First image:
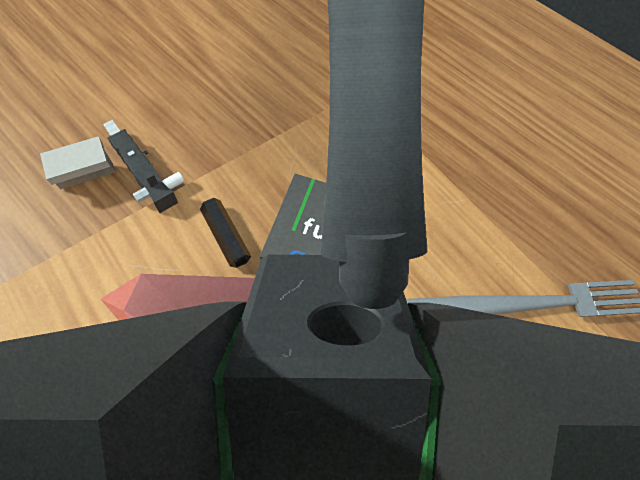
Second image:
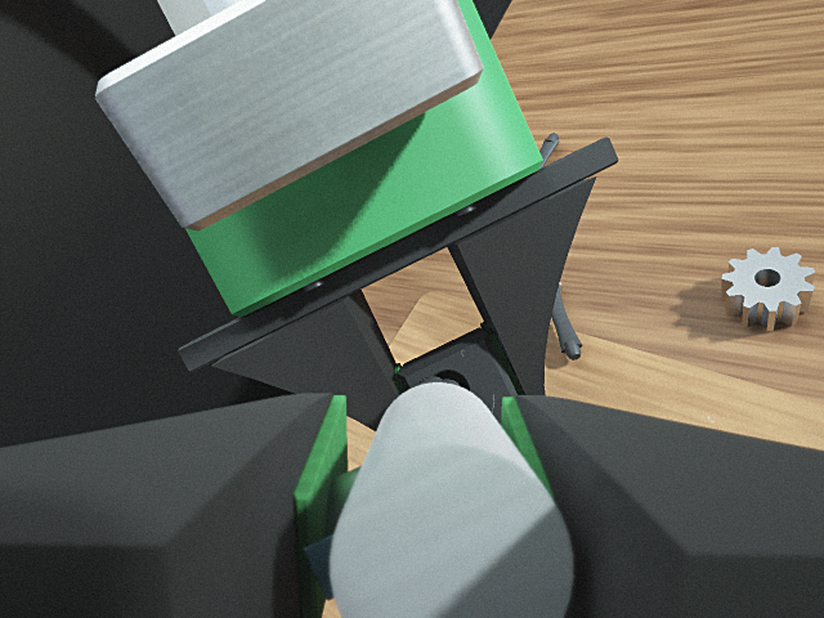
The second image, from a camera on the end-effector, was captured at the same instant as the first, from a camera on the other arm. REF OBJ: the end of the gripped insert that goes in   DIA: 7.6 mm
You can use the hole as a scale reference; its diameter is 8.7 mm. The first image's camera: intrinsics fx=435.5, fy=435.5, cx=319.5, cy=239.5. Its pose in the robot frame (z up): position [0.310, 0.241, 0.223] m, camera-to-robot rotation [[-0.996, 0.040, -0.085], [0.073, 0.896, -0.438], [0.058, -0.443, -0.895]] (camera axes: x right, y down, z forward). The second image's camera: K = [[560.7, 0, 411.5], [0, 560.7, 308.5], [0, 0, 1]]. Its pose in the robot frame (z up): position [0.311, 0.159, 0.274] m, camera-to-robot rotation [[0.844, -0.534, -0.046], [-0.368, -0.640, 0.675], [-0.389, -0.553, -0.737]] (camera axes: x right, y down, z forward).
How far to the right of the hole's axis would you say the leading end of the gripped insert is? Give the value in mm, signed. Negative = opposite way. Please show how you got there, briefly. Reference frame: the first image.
Tip at (373, 295), hole at (345, 321)
Gap along the axis ≈ 4.5 mm
Pushed straight in, it lands at (371, 329)
Its miss has a component of 26.1 px to the right
Scale that way ≈ 8.44 px/mm
Offset = 26.1 / 8.44 = 3.1 mm
Answer: 3.1
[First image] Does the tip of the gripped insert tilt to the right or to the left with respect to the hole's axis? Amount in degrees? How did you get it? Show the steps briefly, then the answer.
Tip at (373, 295)
20 mm back along its center line: (374, 113)
If it were straight, that would be at (382, 113)
The difference has a component of 7.8 px to the left
At about 10.59 px/mm, that's 7.8 / 10.59 = 0.7 mm
Its rear end leans asin(0.7 / 20) = 2° that way, so its tip points to the right
Answer: right, 2°
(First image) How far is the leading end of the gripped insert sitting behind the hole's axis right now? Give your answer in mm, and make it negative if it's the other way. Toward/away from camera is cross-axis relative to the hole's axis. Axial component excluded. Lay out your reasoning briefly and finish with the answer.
Tip at (373, 295), hole at (345, 321)
Gap along the axis ≈ 4.5 mm
Pushed straight in, it lands at (371, 329)
Its miss has a component of 6.3 px toward the viewer
Scale that way ≈ 4.81 px/mm
Offset = 6.3 / 4.81 = 1.3 mm
Answer: -1.3
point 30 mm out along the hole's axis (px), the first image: (352, 50)
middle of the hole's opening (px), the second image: (448, 391)
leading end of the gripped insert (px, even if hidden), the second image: (432, 393)
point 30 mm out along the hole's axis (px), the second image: (449, 417)
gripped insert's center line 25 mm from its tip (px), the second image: (434, 414)
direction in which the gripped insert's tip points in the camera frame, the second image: [0.02, 0.02, 1.00]
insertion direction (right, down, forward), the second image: [0.06, 0.00, 1.00]
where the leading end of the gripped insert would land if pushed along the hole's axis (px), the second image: (432, 390)
